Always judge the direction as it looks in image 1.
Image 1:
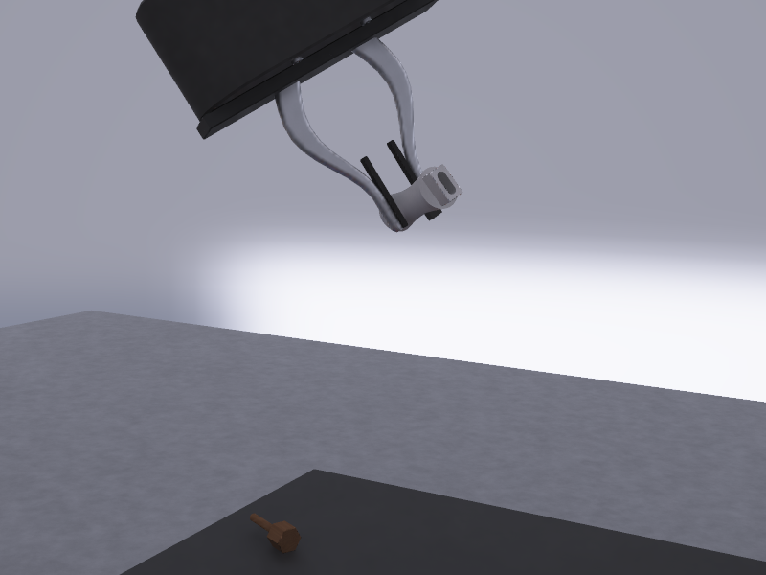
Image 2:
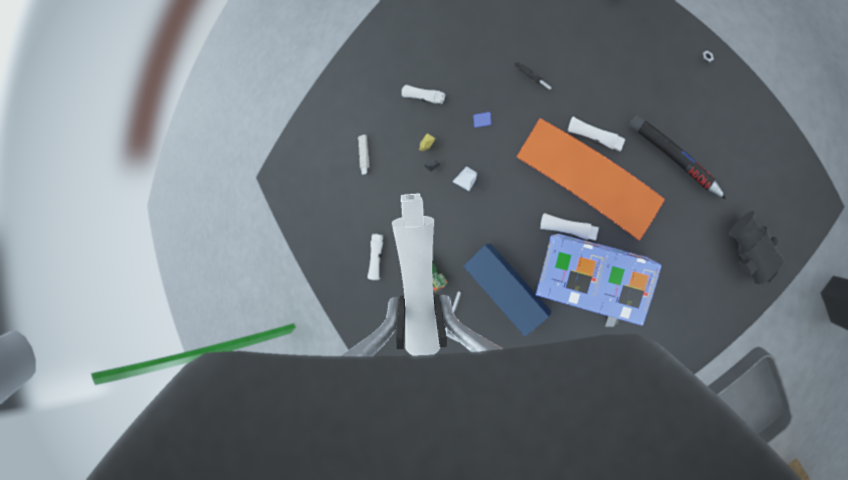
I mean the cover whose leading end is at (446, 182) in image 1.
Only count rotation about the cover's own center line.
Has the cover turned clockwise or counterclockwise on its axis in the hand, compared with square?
Counterclockwise

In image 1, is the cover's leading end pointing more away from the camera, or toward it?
Toward
